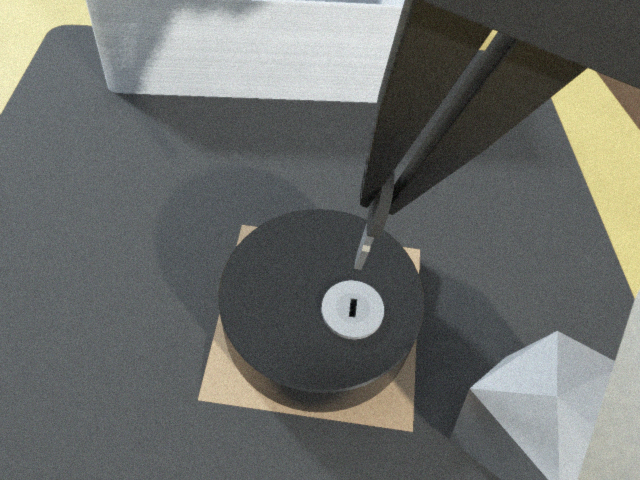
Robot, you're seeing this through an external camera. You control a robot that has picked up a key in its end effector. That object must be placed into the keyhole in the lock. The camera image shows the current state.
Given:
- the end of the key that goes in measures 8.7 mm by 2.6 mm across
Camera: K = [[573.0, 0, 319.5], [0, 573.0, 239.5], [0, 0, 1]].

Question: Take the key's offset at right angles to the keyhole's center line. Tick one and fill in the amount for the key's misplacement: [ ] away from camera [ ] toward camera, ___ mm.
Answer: Toward camera, 2.0 mm

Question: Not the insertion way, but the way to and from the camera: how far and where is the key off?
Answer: 2.0 mm too close to the camera

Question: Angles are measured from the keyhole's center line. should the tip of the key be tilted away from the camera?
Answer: yes

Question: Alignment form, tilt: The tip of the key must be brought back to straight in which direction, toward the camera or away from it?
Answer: The tip must be brought back 10° away from the camera.

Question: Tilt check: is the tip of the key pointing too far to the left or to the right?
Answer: left

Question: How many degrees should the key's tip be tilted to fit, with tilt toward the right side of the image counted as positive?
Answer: 4°

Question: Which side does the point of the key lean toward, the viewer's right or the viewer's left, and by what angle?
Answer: The viewer's left, 4°

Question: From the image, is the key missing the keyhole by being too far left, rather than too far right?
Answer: Yes

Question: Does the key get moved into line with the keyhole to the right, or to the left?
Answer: right

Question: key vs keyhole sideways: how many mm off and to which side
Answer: 1.6 mm, left
